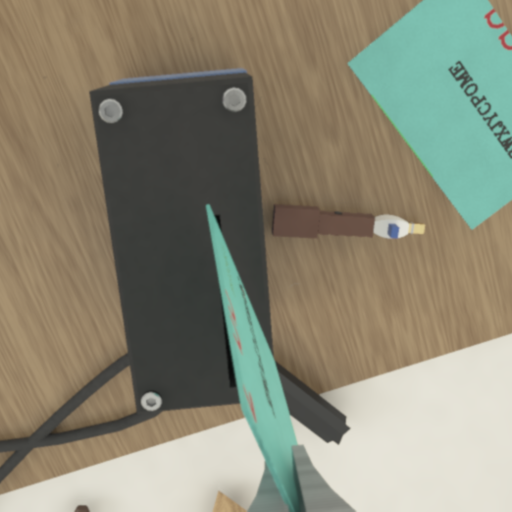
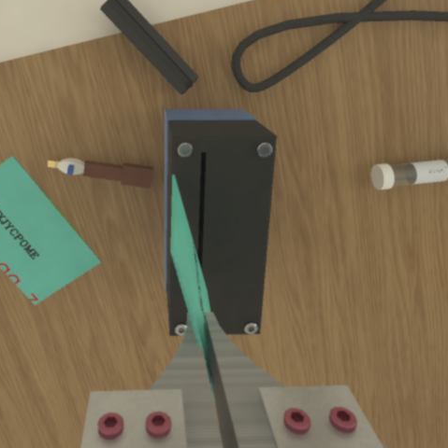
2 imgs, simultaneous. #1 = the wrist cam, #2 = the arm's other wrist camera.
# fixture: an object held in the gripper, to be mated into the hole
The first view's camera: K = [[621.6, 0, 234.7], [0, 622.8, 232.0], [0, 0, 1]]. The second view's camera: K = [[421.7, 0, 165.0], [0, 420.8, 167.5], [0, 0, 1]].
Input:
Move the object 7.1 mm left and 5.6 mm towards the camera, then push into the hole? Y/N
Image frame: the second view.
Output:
No. That move goes the wrong way. Tilt the object's tail end 7° away from the camera, pivoting on its tip. Roll it 16° clockwise, as seen from its tail end. Move the object 7.1 mm right and 5.6 mm towards the camera. Then slide it straight in.

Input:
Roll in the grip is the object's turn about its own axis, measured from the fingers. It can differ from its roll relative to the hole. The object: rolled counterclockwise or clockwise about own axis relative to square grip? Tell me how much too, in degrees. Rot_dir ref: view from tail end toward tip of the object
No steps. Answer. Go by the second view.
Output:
counterclockwise, 16°
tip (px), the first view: (242, 287)
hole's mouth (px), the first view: (225, 304)
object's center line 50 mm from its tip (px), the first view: (268, 395)
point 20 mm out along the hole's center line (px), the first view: (226, 334)
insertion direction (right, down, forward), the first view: [-0.04, -0.28, 0.96]
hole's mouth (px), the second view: (201, 213)
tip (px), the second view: (190, 234)
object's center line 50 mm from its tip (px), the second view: (196, 287)
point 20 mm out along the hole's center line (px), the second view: (207, 233)
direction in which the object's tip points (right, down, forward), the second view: [0.02, -0.18, 0.98]
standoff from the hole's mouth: 5.7 mm
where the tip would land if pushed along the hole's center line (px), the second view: (188, 228)
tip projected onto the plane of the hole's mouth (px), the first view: (241, 280)
